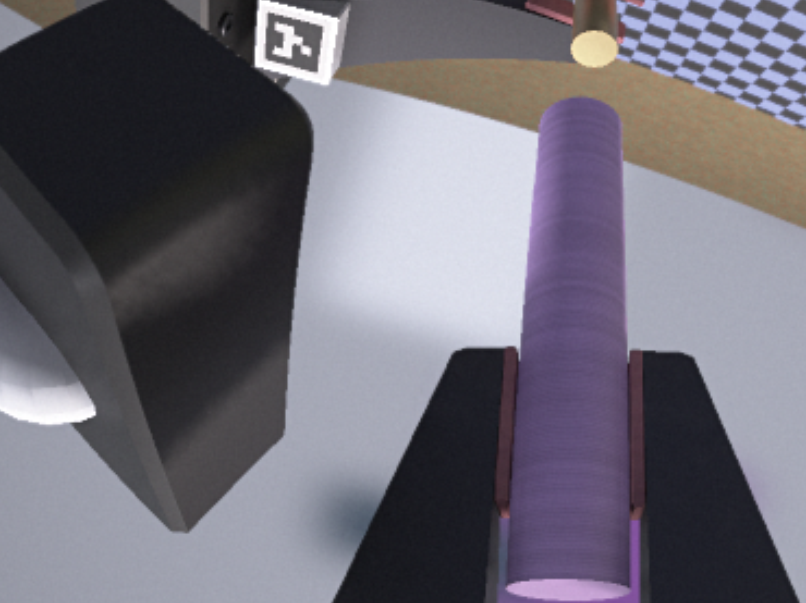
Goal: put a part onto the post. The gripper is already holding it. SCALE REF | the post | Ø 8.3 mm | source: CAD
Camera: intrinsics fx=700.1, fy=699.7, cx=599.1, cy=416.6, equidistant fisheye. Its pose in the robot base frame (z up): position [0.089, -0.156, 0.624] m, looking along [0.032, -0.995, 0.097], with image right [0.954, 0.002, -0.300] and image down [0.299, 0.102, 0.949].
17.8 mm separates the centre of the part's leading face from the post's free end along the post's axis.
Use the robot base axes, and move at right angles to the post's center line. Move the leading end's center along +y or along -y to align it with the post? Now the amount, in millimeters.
+y, 2.9 mm

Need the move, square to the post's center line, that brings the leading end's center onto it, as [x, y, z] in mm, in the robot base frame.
[1.5, 2.9, -2.2]

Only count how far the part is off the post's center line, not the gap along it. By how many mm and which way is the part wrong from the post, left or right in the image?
2.0 mm left

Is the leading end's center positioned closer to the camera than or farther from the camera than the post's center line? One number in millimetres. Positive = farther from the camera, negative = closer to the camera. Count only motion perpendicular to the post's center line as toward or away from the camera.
3.4

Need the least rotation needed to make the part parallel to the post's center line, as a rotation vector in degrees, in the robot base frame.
[0, 0, 0]
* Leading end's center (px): (580, 126)
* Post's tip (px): (594, 49)
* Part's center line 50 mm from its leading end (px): (572, 398)
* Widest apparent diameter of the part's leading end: 82 px
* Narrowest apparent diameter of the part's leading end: 59 px
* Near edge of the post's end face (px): (595, 30)
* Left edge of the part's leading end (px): (539, 125)
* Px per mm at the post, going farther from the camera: 4.3
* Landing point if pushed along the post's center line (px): (583, 63)
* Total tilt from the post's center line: 0°
